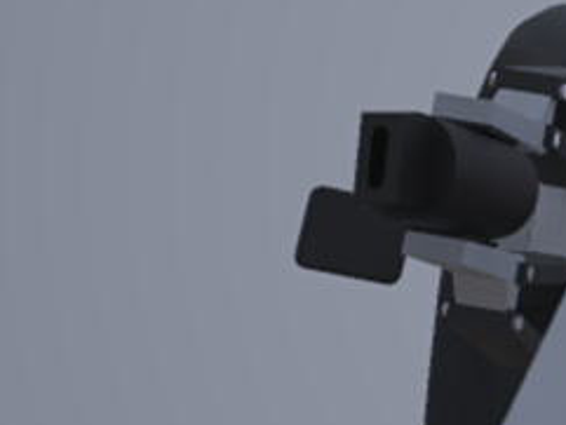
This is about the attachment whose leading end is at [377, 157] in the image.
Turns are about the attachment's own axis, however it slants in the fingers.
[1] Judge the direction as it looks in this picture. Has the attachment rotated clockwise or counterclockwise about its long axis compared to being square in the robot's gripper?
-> Counterclockwise

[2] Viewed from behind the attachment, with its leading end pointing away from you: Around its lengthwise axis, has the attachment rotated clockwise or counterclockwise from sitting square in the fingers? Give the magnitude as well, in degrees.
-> Clockwise, 7 degrees

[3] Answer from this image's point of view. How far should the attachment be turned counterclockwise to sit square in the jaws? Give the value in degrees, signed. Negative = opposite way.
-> -7
